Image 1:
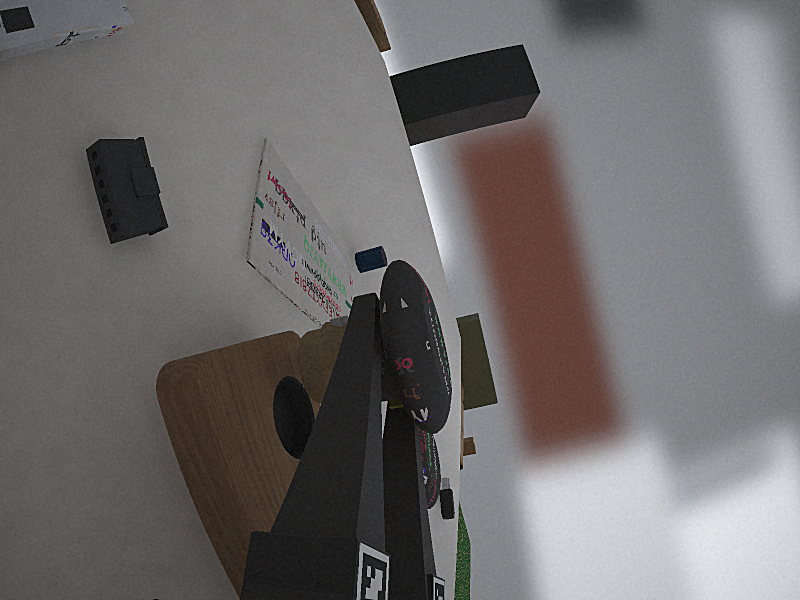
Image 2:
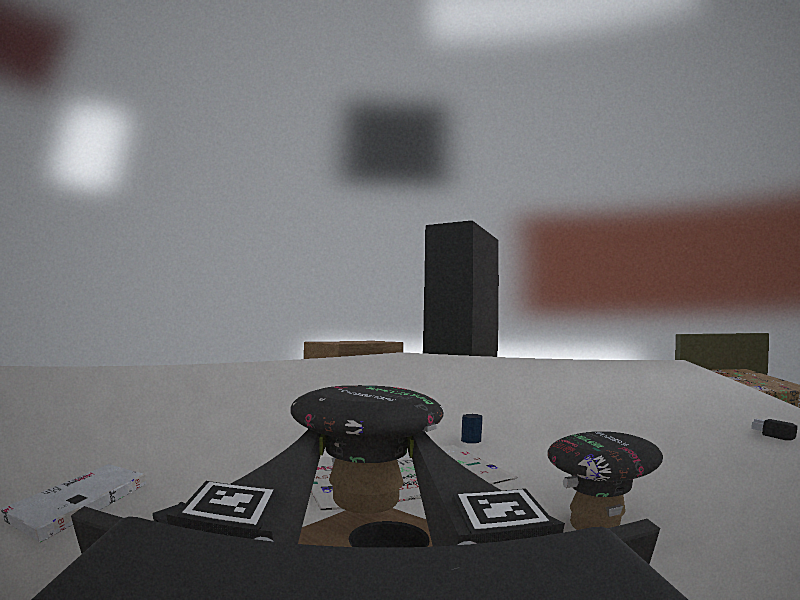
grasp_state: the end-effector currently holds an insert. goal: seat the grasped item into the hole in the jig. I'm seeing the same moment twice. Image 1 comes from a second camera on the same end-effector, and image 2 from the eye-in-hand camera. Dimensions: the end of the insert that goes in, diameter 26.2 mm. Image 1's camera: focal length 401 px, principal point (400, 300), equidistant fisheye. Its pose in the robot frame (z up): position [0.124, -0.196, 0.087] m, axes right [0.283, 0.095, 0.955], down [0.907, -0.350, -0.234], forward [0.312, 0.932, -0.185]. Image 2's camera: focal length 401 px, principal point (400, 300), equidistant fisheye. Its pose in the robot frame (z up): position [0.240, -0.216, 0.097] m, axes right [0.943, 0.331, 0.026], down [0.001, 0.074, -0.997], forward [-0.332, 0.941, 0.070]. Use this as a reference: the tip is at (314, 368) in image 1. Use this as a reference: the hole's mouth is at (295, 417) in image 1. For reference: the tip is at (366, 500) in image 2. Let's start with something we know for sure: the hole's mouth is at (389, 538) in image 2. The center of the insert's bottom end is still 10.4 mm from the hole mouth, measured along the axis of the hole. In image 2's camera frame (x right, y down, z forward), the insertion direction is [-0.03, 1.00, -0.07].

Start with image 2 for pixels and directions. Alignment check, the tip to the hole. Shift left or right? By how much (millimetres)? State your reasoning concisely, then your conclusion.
Tip at (366, 500), hole at (389, 538)
Gap along the axis ≈ 10.4 mm
Pushed straight in, it lands at (365, 522)
Its miss has a component of 23.4 px left
Scale that way ≈ 2.58 px/mm
Offset = 23.4 / 2.58 = 9.1 mm
So: 9.1 mm right
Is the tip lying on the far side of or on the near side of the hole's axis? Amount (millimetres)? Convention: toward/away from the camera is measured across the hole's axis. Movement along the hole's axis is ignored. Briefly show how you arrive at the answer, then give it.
Image 2: tip at (366, 500), hole at (389, 538)
Image 1: tip at (314, 368), hole at (295, 417)
Let g be the gap along the axis, d the offset away from image 2's camera, and s the offset to the right in image 2
s ≈ -9.1 mm
In image 2 it looks 15.6 mm out along the axis: 0.86 g + 0.5 d + 0.02 s = 15.6
In image 1 it looks -16.2 mm across the axis (down is positive): -0.82 d + 0.58 s = -16.2
Solving: g = 10.6 mm, d = 13.3 mm
So: 13.3 mm to the far side
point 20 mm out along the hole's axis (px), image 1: (347, 409)
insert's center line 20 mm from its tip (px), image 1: (367, 357)
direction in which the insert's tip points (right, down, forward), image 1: [-0.95, 0.23, 0.18]
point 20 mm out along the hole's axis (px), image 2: (390, 492)
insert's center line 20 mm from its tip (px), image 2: (366, 453)
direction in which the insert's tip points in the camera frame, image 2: [-0.03, 1.00, -0.07]
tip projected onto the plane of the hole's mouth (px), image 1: (289, 373)
